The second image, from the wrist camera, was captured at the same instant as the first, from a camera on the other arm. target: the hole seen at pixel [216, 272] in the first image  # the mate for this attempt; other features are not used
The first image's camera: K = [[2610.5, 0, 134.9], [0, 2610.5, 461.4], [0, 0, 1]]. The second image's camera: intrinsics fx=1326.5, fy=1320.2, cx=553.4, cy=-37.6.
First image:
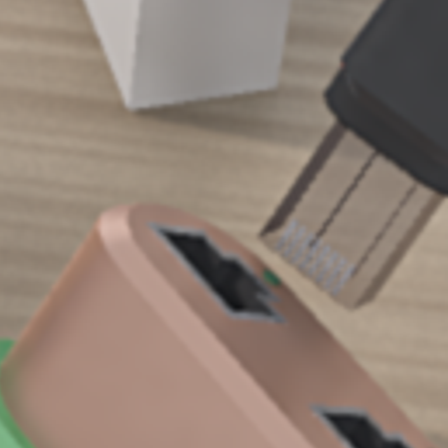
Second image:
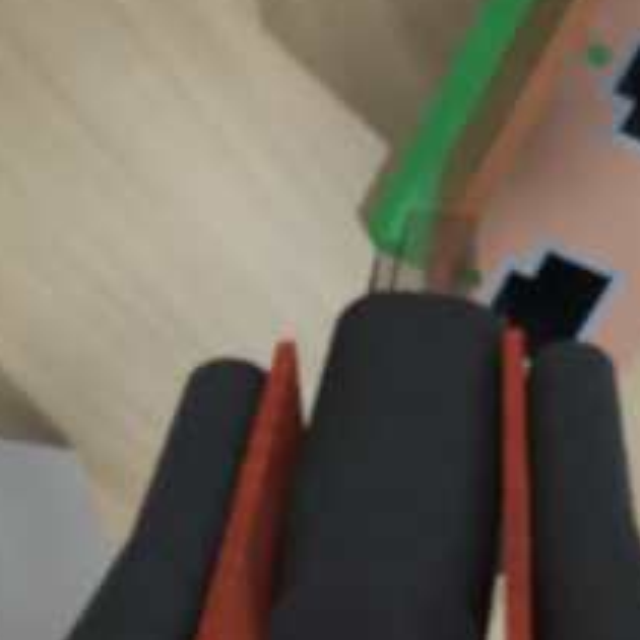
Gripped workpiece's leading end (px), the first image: (313, 271)
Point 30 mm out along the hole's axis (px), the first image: (399, 12)
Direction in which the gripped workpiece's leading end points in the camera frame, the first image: [-0.52, 0.76, 0.40]
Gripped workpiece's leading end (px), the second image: (438, 267)
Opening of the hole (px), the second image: (552, 312)
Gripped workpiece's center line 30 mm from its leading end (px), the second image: (396, 513)
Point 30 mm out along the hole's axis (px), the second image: (556, 553)
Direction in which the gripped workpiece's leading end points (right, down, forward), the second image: [0.02, -0.37, 0.93]
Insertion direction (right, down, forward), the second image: [-0.01, -0.34, 0.94]
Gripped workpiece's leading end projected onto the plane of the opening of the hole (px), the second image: (439, 253)
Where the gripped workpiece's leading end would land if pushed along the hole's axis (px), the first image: (300, 289)
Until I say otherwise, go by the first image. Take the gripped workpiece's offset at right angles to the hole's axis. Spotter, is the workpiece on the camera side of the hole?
No
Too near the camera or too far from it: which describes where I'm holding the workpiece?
Too far from it.
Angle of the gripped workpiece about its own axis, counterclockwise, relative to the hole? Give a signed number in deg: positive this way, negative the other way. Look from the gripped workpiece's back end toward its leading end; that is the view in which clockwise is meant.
+20
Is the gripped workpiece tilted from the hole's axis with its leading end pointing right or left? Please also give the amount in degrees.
Right, 1°
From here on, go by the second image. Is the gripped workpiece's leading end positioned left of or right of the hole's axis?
Left
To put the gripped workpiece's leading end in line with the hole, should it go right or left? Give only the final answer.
Right
